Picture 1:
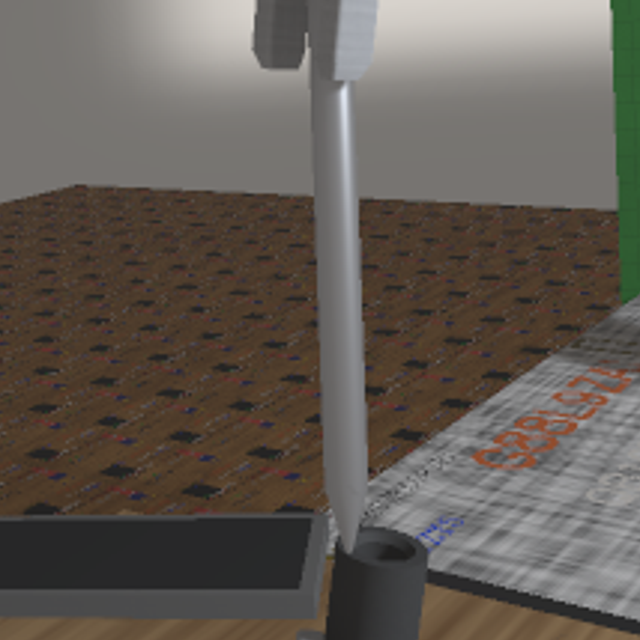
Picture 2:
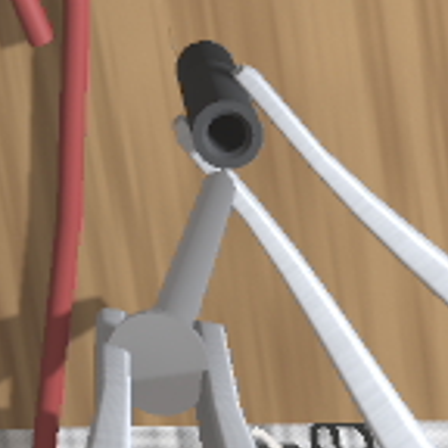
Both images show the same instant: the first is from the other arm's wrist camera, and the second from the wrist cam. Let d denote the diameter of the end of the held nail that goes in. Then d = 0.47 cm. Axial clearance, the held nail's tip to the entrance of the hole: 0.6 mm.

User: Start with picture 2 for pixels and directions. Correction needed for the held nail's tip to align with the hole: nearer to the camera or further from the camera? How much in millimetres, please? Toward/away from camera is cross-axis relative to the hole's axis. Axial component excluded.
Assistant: Nearer, 5.0 mm
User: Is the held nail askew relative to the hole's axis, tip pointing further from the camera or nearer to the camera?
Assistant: Further
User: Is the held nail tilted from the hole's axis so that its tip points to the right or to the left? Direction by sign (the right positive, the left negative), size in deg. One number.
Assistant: 11
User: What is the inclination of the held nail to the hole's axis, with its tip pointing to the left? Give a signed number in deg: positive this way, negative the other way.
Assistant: -11
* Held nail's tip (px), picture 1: (348, 552)
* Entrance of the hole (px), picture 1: (382, 546)
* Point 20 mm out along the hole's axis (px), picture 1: (404, 372)
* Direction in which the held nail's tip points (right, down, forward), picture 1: [0.03, 1.00, -0.02]
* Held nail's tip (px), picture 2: (224, 172)
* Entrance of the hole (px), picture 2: (227, 135)
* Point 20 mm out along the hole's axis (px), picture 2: (243, 182)
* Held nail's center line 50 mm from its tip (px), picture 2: (174, 312)
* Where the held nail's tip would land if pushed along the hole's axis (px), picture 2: (223, 171)
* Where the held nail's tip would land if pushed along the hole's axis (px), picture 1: (348, 556)
